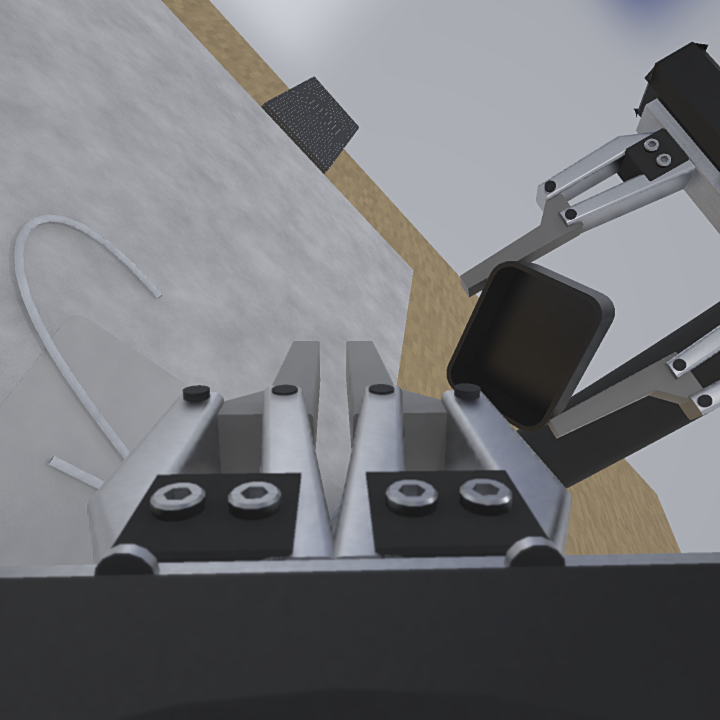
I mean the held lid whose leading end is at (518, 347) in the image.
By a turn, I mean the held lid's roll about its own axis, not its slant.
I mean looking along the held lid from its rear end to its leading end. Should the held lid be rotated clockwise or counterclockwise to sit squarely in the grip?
Counterclockwise
